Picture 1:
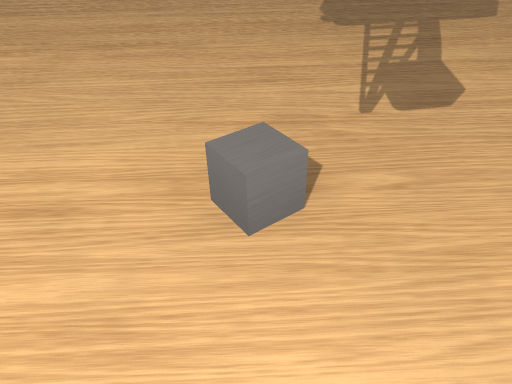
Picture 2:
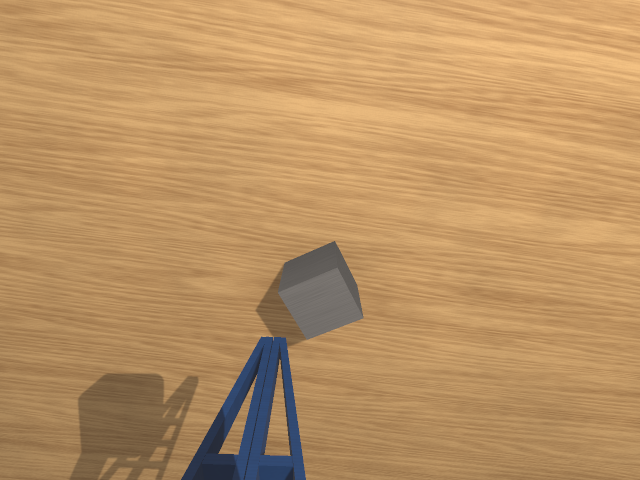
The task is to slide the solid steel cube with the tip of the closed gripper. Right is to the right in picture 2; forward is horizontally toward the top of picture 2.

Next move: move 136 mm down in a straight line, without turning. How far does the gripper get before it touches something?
About 124 mm
